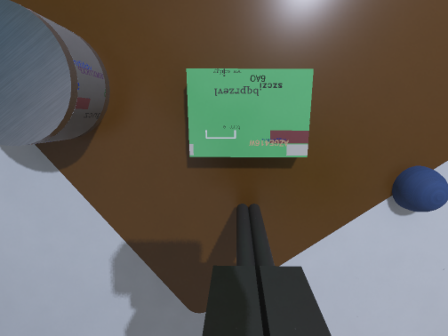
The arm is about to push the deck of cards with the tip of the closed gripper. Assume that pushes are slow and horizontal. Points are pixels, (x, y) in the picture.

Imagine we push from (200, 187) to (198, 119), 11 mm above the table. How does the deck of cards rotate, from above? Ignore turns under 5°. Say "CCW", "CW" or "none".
CW
